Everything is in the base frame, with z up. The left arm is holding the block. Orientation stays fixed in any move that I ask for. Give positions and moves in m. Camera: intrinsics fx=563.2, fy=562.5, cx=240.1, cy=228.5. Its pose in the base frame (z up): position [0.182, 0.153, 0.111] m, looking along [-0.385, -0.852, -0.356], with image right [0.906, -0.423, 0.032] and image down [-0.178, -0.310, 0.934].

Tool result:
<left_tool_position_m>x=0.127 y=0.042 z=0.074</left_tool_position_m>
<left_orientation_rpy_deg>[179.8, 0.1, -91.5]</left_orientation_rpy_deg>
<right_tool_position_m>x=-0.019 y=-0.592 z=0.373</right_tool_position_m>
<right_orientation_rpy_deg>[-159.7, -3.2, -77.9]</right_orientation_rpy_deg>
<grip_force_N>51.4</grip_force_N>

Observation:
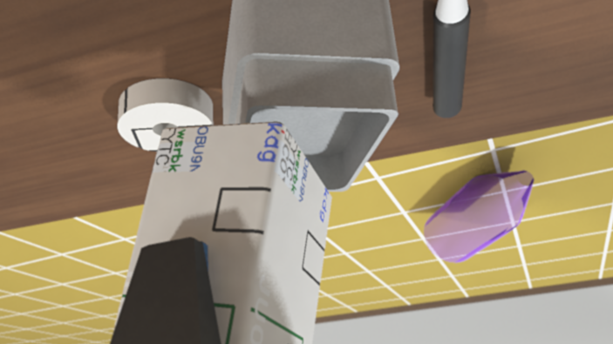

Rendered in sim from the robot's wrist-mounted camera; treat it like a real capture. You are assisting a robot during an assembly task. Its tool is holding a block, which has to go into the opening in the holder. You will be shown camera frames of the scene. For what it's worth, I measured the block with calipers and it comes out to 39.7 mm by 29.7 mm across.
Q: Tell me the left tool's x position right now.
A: 0.127
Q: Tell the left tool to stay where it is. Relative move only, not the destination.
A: x=0.000 y=0.000 z=0.000
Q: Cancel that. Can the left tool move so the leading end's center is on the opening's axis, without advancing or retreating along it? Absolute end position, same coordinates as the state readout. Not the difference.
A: x=0.134 y=0.023 z=0.074
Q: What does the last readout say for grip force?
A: 51.4 N
